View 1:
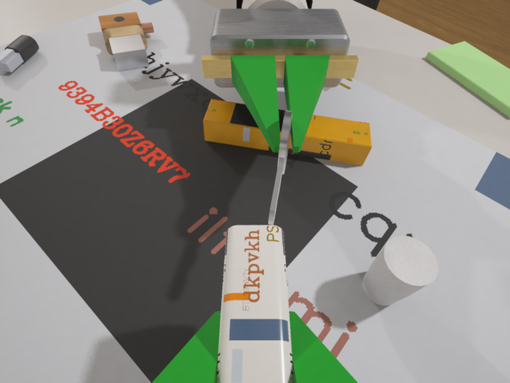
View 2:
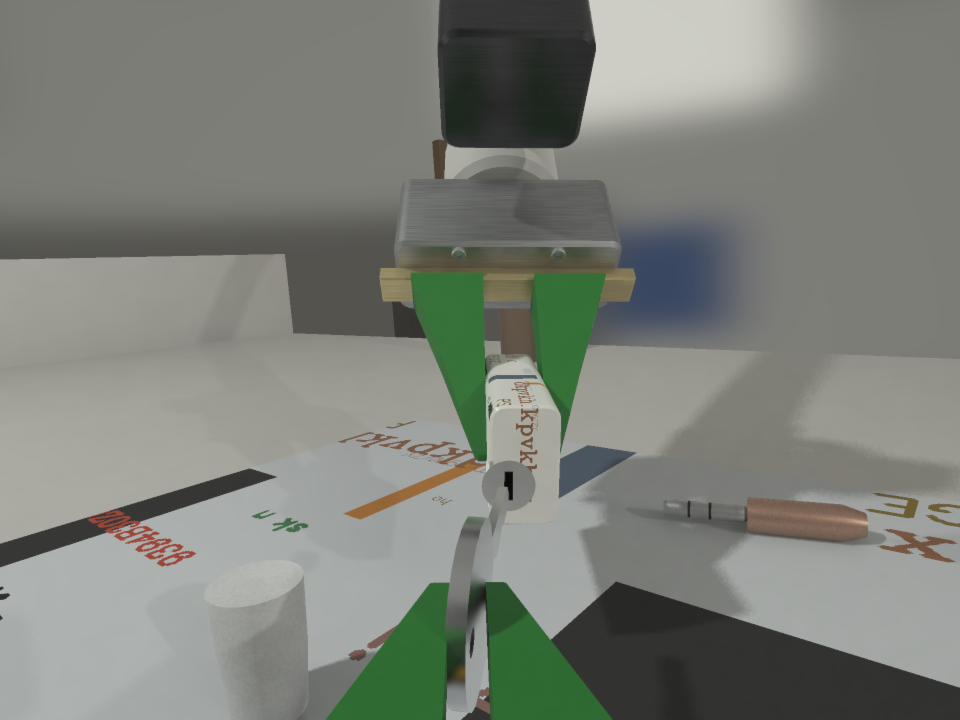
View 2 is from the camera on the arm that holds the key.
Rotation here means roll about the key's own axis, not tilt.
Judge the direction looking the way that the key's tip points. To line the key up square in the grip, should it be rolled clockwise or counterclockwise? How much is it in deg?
counterclockwise, 0.1°
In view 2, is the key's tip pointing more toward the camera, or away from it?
away
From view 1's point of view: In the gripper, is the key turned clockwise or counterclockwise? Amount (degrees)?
counterclockwise, 0.1°
